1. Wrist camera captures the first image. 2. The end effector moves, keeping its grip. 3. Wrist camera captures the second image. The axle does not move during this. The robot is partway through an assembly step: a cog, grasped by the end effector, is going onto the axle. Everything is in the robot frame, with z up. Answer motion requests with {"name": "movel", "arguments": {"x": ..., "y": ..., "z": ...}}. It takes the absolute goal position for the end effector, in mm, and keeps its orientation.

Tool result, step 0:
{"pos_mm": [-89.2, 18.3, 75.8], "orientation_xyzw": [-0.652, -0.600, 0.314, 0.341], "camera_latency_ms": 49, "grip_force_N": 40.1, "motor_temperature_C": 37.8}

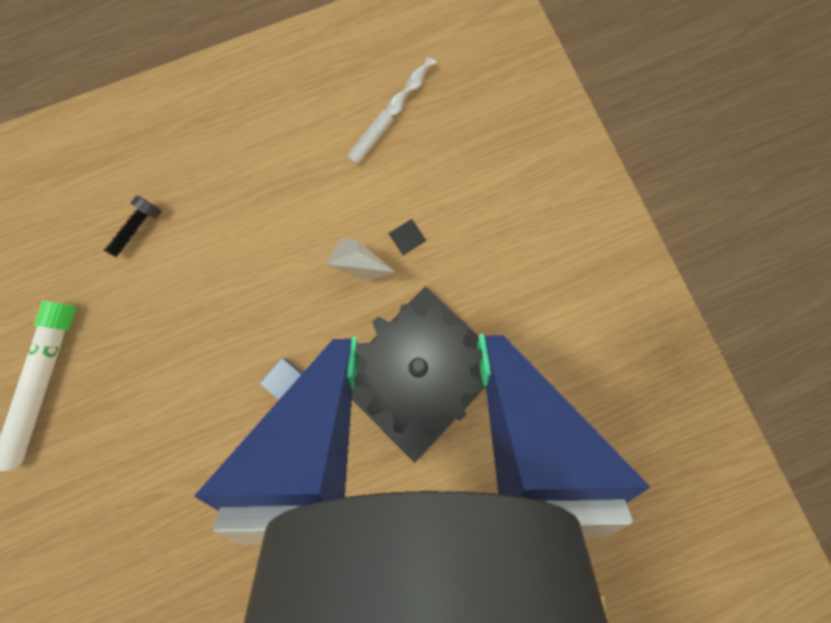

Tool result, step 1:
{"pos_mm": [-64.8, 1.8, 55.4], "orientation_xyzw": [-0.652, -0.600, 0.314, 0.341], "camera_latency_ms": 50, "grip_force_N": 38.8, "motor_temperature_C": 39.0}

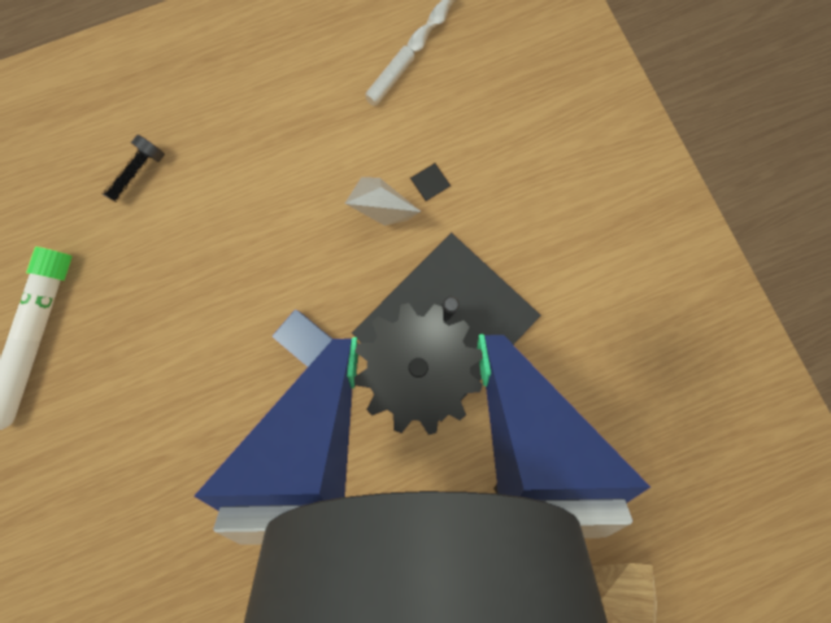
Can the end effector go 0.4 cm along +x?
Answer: {"name": "movel", "arguments": {"x": -60.8, "y": 1.8, "z": 55.4}}

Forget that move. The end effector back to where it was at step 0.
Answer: {"name": "movel", "arguments": {"x": -89.2, "y": 18.3, "z": 75.8}}
